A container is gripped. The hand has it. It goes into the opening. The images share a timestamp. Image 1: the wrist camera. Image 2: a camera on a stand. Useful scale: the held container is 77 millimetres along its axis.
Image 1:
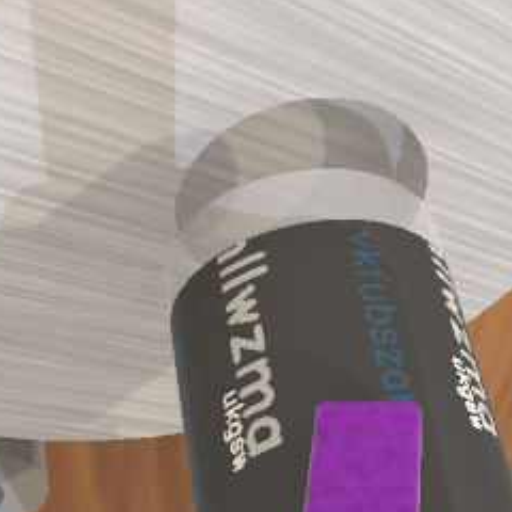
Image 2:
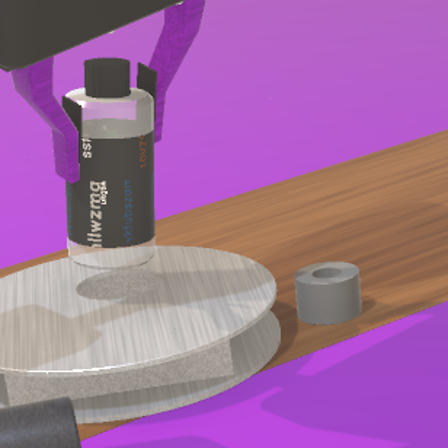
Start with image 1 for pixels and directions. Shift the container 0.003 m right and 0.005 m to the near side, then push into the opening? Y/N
No. That move goes the wrong way. Swing the container's tail end 5° right and 5° to the near side, pivoting on its leading end. Shift the container 0.003 m right and 0.005 m to the far side. Then push it straight in.
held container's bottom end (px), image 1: (300, 248)
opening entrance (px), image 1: (305, 201)
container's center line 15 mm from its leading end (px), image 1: (321, 343)
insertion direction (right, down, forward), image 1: [-0.32, -0.73, 0.60]
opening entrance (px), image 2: (119, 283)
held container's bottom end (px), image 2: (111, 258)
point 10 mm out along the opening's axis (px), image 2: (116, 260)
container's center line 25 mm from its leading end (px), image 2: (110, 197)
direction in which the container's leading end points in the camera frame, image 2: [-0.01, 0.88, 0.48]
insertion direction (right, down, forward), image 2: [0.12, 0.86, 0.49]
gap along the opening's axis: 0.013 m
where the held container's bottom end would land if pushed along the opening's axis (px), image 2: (116, 288)
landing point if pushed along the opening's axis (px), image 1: (278, 181)
